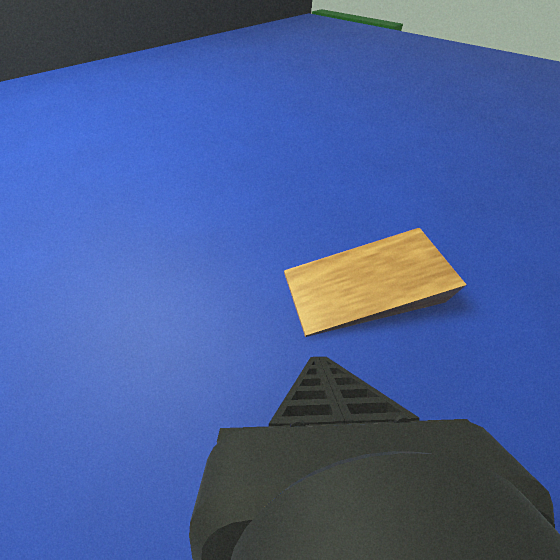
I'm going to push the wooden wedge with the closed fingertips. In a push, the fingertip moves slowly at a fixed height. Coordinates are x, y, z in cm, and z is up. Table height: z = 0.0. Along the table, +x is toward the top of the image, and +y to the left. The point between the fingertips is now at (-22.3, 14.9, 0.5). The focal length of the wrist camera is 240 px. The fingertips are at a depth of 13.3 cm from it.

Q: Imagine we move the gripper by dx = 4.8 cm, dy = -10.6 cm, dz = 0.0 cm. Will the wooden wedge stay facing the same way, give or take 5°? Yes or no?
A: Yes
